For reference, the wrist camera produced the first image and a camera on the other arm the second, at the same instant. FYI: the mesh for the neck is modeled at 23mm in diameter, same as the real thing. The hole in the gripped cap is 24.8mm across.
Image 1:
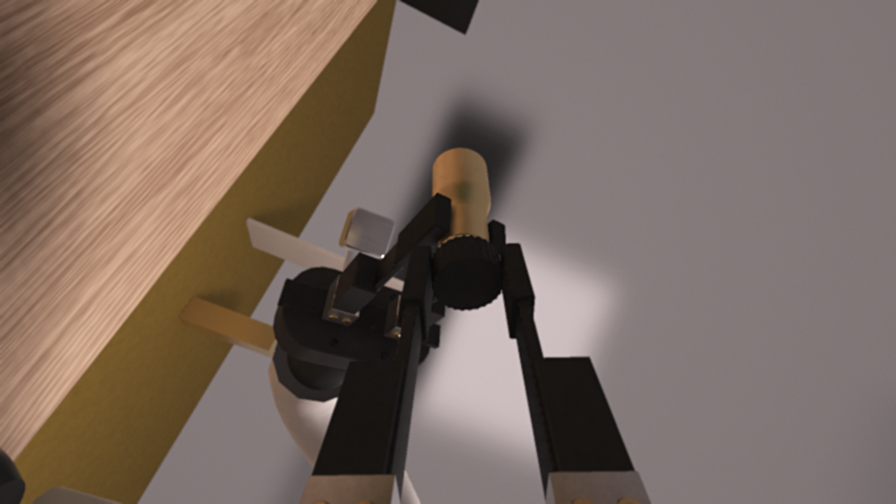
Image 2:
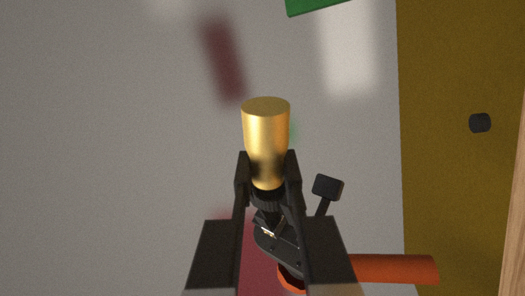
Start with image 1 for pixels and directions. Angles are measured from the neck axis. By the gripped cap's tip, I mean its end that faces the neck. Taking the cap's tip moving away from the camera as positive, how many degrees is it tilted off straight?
11°
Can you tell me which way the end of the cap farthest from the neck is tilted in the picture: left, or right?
Right
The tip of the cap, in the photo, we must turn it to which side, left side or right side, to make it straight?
right
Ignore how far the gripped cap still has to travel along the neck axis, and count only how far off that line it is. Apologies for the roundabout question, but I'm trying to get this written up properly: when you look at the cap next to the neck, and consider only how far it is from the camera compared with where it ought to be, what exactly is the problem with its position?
It's too close to the camera
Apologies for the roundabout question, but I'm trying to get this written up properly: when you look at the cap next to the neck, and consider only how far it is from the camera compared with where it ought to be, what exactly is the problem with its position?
It's too close to the camera
